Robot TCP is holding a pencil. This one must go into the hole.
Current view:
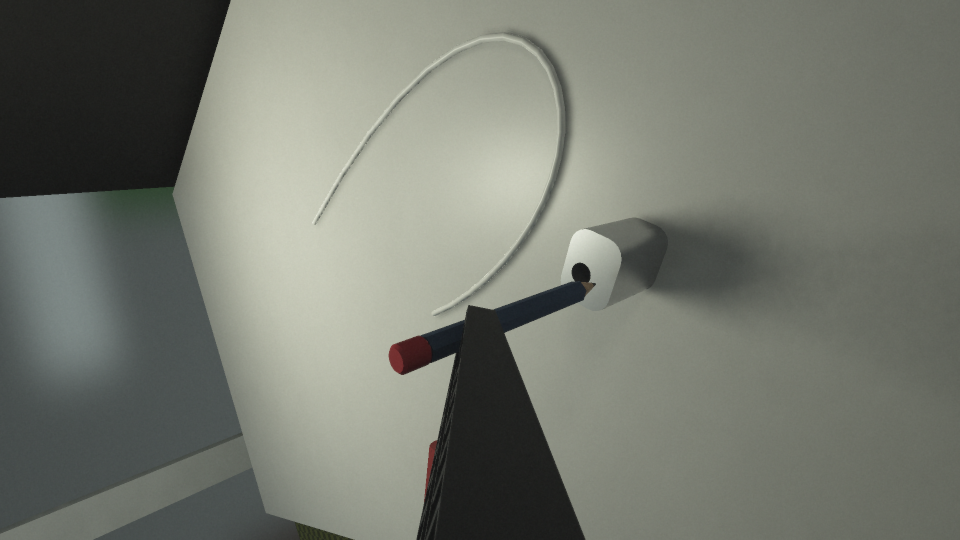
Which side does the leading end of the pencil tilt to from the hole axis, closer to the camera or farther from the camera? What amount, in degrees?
0°
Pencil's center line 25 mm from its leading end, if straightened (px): (562, 296)
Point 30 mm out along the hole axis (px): (542, 287)
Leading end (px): (594, 284)
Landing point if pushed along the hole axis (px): (603, 280)
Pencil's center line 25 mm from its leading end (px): (562, 296)
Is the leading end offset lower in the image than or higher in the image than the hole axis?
Lower
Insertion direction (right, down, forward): [0.72, -0.18, 0.67]
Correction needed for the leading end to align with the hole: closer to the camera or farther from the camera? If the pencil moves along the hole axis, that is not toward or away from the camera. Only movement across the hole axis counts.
Farther
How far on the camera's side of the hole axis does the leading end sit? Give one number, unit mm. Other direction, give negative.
11
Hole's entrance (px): (580, 273)
